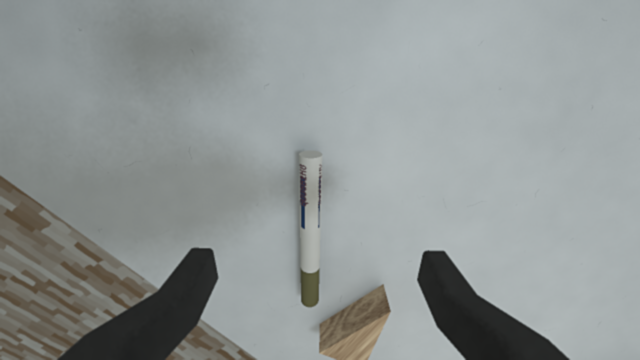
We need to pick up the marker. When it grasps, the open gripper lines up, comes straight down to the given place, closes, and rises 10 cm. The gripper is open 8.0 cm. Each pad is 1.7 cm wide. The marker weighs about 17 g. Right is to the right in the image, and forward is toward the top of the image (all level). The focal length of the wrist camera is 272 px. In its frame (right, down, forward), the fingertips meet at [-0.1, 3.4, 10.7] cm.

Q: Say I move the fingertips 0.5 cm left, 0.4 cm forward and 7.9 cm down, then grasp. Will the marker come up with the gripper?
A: No.

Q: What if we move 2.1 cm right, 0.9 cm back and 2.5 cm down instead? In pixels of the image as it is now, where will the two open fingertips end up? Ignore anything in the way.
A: [280, 242] and [443, 244]

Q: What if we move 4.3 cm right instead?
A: [326, 264] and [530, 267]

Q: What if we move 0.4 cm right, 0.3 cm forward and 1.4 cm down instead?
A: [234, 237] and [418, 239]

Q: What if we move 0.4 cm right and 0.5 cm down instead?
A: [231, 255] and [425, 257]

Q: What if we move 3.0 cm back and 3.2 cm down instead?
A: [245, 264] and [391, 266]

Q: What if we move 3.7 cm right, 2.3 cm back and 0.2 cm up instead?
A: [310, 309] and [499, 311]

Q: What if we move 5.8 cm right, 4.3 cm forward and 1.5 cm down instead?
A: [366, 146] and [578, 149]
